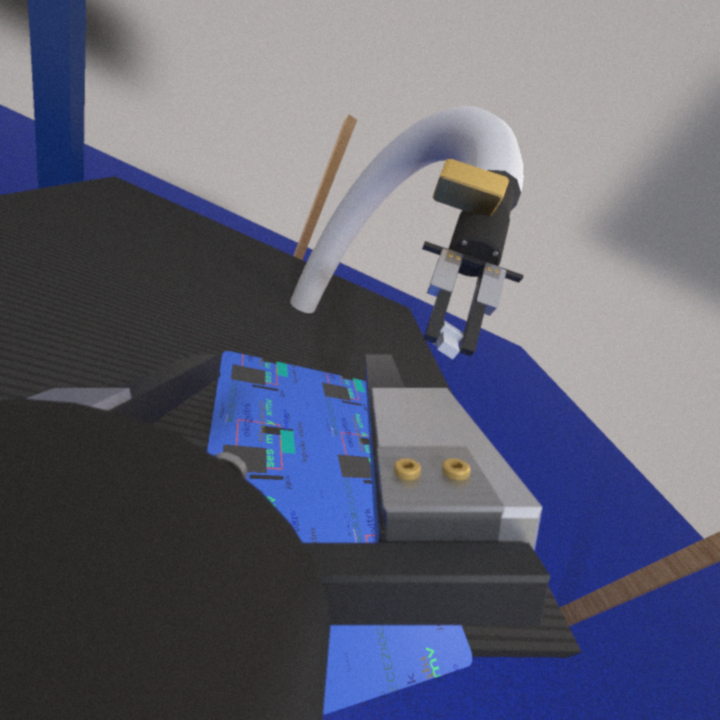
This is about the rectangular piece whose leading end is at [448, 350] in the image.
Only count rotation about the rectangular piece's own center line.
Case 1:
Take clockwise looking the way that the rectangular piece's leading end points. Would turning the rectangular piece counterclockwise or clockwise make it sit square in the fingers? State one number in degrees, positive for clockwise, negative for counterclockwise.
13

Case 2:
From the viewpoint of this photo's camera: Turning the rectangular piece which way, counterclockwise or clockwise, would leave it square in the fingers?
counterclockwise

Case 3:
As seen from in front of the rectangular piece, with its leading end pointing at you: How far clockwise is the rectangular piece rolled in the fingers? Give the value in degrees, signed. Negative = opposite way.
13

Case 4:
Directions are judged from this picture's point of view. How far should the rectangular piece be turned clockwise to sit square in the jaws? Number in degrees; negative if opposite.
-13
